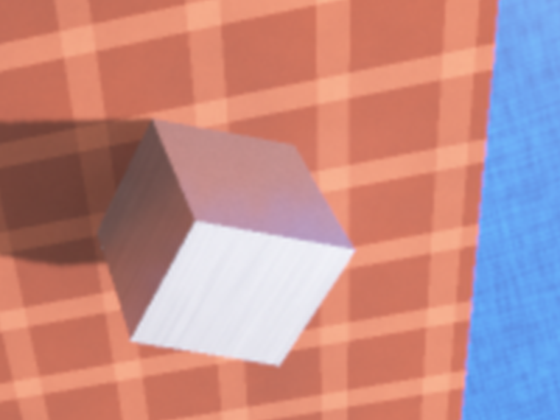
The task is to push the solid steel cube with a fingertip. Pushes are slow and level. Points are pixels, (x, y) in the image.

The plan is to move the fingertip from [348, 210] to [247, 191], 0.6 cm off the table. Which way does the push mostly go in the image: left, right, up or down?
left

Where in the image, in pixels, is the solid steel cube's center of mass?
[214, 240]

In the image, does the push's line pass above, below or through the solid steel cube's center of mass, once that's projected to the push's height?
Above it

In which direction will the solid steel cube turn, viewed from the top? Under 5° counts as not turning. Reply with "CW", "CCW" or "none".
CCW
